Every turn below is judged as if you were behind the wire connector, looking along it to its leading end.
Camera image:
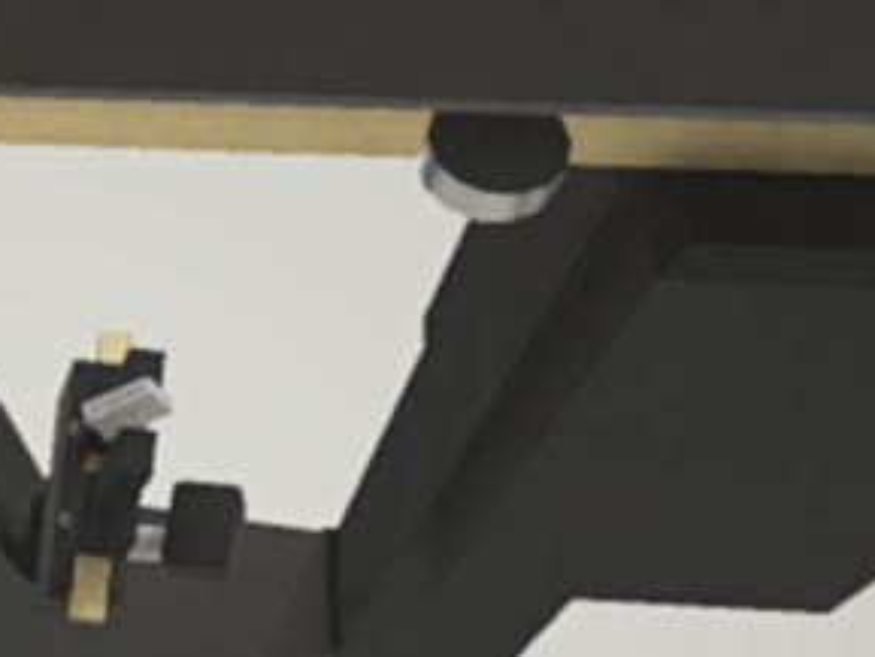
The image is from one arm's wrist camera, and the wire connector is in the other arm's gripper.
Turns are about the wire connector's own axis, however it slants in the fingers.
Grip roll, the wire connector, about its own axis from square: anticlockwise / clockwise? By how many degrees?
20 degrees clockwise
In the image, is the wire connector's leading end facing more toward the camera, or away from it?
Toward
